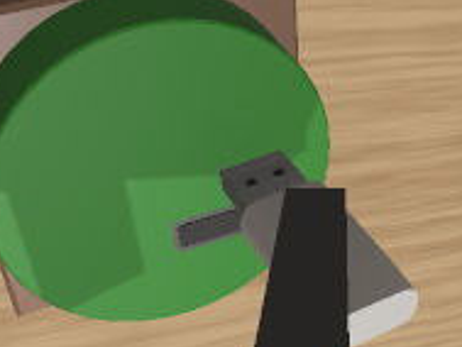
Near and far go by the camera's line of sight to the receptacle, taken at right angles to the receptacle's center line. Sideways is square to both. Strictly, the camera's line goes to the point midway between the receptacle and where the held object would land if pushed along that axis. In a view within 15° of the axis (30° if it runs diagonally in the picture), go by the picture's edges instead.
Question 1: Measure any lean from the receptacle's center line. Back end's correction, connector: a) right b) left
b
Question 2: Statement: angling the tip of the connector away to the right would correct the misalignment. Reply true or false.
true
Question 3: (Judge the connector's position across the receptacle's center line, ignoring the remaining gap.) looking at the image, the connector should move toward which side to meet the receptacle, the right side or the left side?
the left side
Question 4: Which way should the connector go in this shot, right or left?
It should go left.
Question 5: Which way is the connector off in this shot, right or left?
It's off to the right.
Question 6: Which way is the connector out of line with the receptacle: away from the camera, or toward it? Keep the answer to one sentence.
It is out of line toward the camera.
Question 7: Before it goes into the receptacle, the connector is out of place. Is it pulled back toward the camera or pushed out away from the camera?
Pulled back
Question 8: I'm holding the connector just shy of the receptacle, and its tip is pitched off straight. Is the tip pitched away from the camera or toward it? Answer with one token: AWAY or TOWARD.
TOWARD
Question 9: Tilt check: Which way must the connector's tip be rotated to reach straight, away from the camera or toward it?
The tip must be rotated 5° away from the camera.
